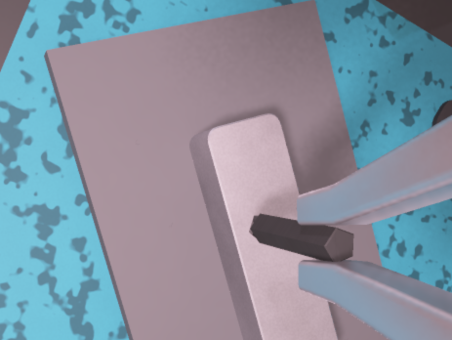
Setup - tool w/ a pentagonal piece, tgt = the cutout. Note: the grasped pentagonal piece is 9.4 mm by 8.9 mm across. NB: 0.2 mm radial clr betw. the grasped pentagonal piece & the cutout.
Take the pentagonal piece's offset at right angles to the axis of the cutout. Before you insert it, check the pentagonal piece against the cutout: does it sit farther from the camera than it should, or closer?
Closer
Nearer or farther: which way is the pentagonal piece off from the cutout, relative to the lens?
Nearer
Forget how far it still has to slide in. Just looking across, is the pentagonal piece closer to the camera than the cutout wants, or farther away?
closer
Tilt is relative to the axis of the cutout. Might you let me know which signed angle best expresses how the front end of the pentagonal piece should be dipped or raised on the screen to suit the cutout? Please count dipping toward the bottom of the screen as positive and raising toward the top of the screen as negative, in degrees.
+5°
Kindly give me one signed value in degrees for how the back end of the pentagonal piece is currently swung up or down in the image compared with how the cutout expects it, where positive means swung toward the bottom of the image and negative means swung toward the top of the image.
+5°
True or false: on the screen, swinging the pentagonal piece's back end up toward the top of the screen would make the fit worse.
False
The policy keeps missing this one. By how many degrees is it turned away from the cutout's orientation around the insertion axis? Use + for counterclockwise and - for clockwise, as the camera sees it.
-16°
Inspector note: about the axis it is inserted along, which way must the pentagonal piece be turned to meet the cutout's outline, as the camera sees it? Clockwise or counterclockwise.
counterclockwise
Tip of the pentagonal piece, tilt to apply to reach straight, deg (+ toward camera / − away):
-2°
